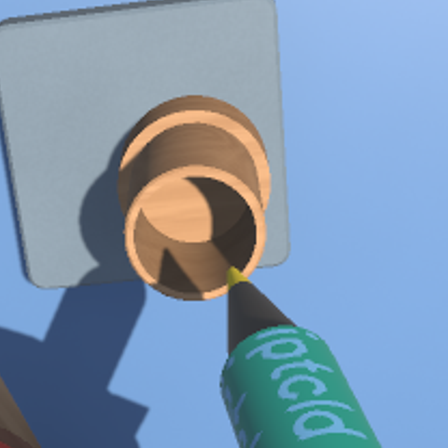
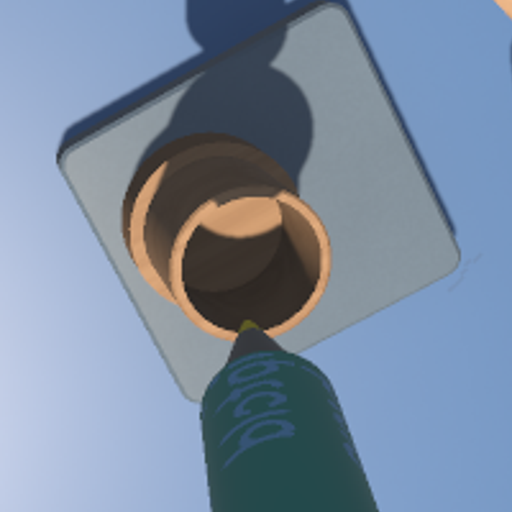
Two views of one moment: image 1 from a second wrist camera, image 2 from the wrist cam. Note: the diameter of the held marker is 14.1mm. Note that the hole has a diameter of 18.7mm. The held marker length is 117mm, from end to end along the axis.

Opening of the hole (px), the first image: (195, 236)
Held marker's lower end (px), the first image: (232, 271)
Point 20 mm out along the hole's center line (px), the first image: (196, 287)
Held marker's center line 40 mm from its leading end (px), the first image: (294, 416)
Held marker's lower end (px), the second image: (247, 325)
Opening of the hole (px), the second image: (251, 265)
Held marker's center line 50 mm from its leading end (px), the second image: (285, 485)
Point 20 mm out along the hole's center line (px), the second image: (288, 305)
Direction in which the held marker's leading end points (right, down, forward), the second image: [0.16, -0.33, 0.93]
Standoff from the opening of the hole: 17.5 mm
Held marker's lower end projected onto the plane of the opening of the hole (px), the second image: (219, 289)
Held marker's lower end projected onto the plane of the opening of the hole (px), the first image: (228, 228)

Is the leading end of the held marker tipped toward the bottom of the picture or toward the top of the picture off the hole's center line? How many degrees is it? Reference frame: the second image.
Up, 1 degree

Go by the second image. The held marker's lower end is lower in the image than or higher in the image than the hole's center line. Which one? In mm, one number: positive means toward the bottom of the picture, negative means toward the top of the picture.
3.2

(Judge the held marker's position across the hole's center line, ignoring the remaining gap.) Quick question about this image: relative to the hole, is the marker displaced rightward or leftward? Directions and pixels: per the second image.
It's displaced leftward.

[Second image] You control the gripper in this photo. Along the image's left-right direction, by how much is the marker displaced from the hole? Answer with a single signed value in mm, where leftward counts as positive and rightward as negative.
+4.1 mm

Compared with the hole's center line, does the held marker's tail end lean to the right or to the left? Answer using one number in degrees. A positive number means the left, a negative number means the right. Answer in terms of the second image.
8

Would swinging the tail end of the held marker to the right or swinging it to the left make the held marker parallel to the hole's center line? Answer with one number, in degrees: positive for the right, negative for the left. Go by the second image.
8
